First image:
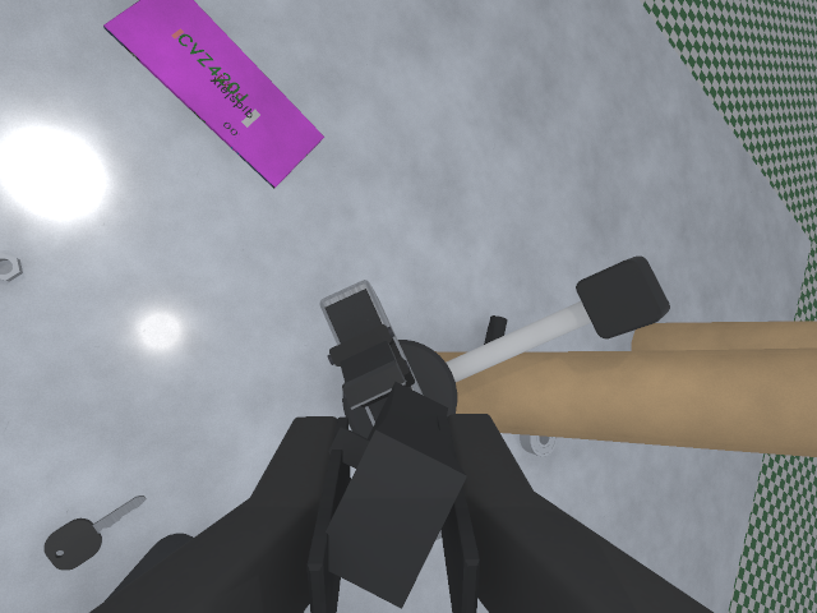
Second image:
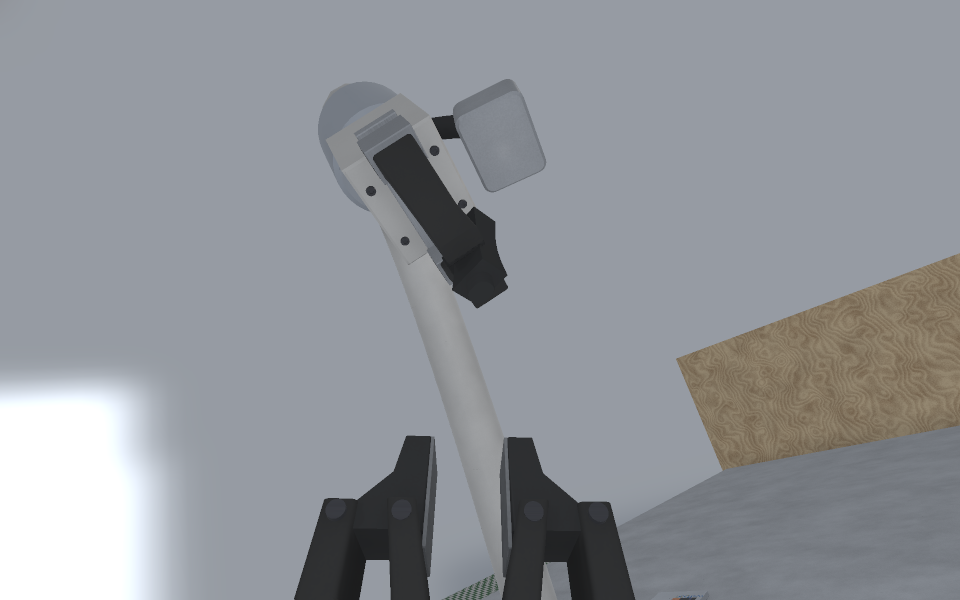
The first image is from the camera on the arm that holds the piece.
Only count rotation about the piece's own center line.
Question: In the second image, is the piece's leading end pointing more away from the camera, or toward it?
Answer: toward
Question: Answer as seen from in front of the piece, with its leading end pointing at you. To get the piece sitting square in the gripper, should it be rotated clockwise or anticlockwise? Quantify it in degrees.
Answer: 26.7° clockwise
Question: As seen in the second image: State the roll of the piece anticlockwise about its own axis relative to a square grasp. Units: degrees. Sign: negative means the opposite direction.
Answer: 26.7
